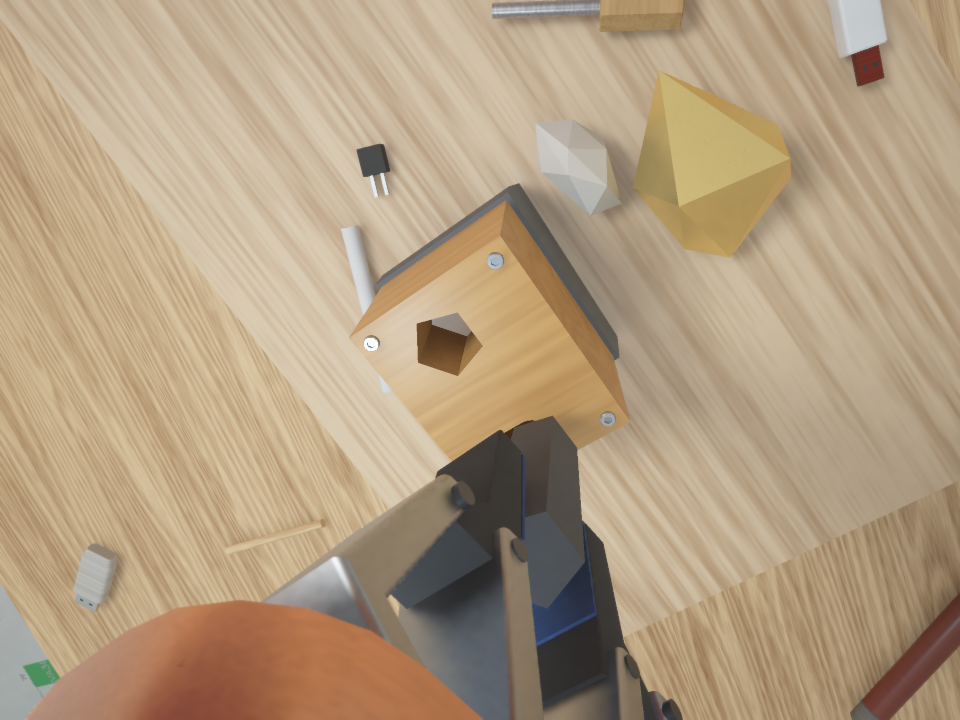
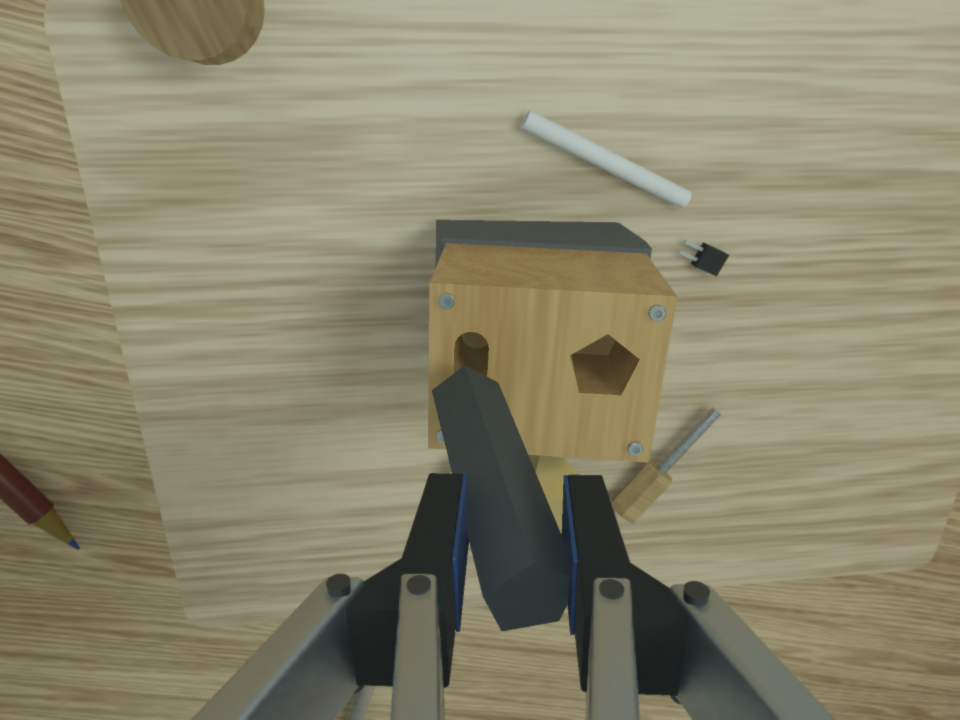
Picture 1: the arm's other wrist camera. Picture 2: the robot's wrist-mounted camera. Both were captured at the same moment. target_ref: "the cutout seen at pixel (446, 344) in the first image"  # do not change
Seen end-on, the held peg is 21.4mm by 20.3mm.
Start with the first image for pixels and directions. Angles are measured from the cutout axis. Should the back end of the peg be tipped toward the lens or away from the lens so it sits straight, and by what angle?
Away from the lens, 15°
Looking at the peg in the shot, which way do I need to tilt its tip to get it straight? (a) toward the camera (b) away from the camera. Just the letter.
a
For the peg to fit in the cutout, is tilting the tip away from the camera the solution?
No
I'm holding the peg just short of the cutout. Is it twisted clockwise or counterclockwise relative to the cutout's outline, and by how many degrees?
Counterclockwise, 4 degrees.
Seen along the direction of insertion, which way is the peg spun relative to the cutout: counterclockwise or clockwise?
It's spun counterclockwise.
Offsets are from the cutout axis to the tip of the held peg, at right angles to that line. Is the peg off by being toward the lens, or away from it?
Away from the lens, 28.2 mm.
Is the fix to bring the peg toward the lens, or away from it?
Toward the lens, 28.2 mm.
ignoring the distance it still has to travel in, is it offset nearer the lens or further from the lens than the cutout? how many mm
further from the lens, 28.2 mm
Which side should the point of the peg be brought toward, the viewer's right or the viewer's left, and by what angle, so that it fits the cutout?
The viewer's left, 5°
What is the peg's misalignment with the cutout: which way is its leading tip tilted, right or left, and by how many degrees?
Right, 5 degrees
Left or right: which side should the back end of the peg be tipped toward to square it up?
Right
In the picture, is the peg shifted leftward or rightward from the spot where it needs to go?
It's shifted rightward.
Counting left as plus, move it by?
34.7 mm
